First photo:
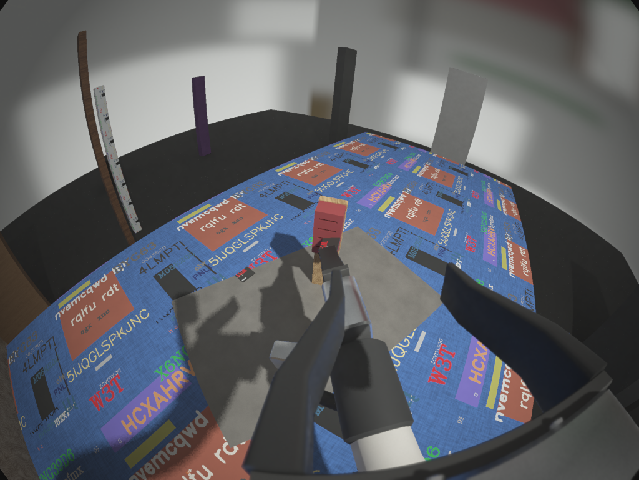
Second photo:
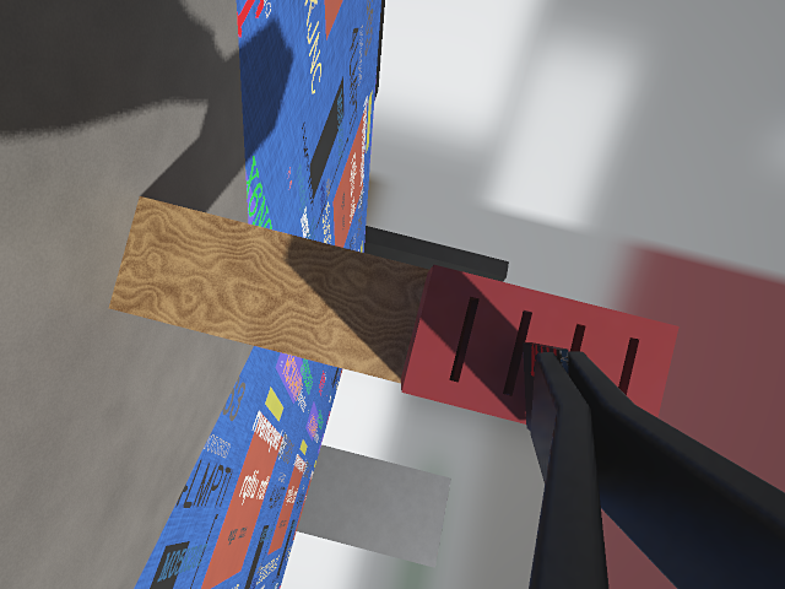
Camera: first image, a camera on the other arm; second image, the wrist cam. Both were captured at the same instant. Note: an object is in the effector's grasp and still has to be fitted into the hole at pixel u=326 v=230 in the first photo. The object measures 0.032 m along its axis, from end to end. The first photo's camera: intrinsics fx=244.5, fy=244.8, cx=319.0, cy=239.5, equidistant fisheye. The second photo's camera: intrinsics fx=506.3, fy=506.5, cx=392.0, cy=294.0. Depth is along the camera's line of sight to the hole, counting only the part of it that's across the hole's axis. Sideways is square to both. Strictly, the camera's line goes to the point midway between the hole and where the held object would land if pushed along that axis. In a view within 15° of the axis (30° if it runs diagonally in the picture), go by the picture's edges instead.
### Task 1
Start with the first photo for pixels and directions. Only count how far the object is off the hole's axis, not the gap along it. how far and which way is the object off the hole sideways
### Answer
9 mm right
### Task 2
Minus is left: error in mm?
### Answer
9 mm
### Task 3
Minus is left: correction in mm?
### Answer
-9 mm
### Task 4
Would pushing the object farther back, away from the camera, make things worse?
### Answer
Yes
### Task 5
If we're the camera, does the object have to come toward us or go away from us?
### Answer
toward us
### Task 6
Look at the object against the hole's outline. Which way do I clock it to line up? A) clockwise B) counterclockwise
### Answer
A
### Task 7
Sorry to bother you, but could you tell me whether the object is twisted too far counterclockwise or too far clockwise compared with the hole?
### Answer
Counterclockwise
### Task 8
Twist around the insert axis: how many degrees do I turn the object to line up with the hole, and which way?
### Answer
16°, clockwise
